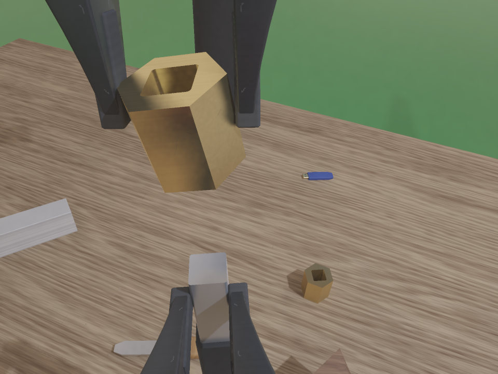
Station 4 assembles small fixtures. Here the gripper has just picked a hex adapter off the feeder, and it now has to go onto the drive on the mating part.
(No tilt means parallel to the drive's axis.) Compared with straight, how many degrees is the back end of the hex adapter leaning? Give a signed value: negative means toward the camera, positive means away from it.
-1.6°
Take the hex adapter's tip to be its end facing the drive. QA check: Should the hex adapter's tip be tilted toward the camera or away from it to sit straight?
The tip should be tilted 1.6° toward the camera.
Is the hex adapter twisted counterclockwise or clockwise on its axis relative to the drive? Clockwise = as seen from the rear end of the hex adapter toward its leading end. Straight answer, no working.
Clockwise
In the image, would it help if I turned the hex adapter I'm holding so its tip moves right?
No
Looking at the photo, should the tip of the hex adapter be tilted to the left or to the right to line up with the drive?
To the left.
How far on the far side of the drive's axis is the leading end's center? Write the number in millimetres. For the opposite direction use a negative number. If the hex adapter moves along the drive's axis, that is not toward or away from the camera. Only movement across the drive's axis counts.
12.3
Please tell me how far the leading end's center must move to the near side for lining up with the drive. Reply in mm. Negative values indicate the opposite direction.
12.3
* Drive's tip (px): (207, 268)
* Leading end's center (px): (197, 161)
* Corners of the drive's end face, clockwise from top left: (189, 254), (226, 252), (227, 282), (188, 285)
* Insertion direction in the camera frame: [0.02, 0.74, 0.67]
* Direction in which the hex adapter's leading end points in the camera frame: [0.16, 0.70, 0.70]
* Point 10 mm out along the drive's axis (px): (204, 248)
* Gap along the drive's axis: 36.0 mm
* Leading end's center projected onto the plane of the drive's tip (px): (208, 240)
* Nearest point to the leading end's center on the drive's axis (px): (196, 188)
